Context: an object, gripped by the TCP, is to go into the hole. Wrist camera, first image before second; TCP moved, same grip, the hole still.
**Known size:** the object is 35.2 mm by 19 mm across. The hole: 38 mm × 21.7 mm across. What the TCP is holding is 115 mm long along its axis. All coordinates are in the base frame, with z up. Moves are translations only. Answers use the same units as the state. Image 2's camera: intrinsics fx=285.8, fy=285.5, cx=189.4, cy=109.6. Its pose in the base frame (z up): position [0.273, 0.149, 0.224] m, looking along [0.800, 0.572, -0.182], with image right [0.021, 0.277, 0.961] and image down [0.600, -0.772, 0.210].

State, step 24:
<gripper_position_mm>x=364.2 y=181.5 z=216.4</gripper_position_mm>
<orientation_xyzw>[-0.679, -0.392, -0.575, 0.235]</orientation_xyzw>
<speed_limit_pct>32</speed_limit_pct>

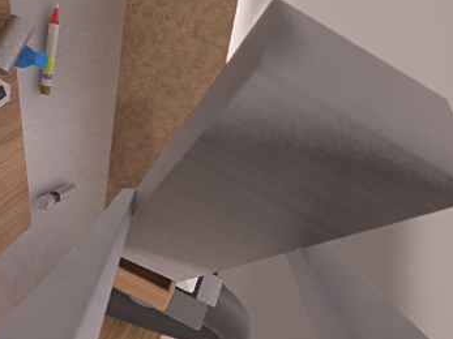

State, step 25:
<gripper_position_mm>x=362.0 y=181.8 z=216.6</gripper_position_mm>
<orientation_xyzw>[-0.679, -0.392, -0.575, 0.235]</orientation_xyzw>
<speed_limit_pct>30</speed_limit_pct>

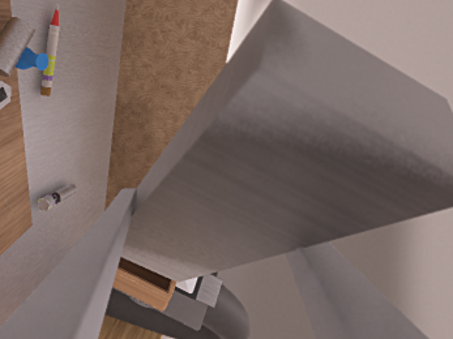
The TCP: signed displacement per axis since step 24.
x=-2.2 y=0.3 z=0.2
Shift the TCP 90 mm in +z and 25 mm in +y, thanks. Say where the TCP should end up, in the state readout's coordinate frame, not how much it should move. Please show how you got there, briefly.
Now at x=362.0 y=181.8 z=216.6
Move by x=0.0 y=25.0 z=90.0
x: 362.0 + 0.0 = 362.0
y: 181.8 + 25.0 = 206.8
z: 216.6 + 90.0 = 306.6
=> x=362.0 y=206.8 z=306.6
